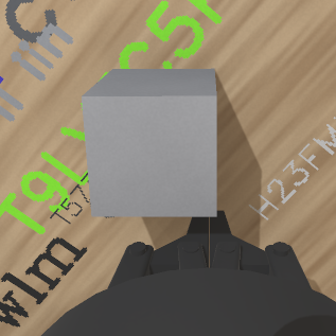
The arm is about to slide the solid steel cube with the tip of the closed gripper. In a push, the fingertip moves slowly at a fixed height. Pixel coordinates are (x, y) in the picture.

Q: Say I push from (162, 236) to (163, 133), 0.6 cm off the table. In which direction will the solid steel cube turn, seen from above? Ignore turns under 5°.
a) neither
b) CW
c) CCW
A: a
